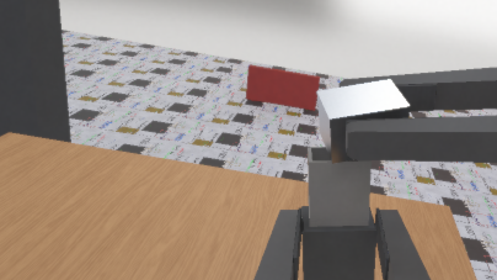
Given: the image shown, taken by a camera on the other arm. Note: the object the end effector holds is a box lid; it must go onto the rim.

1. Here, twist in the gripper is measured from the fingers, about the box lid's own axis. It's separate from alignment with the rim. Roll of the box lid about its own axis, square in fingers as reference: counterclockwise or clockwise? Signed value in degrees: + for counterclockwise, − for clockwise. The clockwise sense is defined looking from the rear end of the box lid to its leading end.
9
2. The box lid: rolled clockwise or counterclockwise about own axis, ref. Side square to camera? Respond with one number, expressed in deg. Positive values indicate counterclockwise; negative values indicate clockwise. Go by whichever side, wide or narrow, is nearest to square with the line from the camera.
15
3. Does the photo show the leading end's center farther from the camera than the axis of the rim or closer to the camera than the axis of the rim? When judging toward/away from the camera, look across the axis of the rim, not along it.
Farther
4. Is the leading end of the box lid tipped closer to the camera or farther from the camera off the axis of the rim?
Farther
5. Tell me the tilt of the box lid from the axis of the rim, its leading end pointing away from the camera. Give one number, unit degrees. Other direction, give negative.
13
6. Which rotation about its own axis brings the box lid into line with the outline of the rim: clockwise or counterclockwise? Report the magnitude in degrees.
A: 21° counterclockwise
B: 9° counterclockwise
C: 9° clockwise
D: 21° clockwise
C
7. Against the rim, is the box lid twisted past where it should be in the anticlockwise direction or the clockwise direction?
anticlockwise
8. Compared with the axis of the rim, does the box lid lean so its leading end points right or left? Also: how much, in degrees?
3° right
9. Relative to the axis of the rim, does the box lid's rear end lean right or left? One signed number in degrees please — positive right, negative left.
-3
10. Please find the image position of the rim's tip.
(338, 153)
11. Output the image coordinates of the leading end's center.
(362, 142)
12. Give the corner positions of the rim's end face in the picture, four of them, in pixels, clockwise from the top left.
(307, 147), (365, 146), (371, 161), (308, 162)
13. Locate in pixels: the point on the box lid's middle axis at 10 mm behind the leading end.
(361, 115)
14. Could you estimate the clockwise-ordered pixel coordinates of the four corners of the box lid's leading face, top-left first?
(320, 134), (389, 122), (407, 151), (332, 164)
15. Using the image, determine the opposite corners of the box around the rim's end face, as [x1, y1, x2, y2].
[307, 146, 371, 162]
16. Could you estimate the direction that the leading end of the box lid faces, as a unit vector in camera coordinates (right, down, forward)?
[0.07, 0.76, 0.65]
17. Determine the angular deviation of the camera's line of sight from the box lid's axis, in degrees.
58
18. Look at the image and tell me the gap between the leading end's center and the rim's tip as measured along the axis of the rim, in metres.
0.0033
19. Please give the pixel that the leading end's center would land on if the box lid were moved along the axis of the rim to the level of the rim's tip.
(361, 152)
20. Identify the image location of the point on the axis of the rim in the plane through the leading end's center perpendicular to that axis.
(338, 144)
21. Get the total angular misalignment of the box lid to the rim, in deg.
14
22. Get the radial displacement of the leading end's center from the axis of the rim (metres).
0.0081
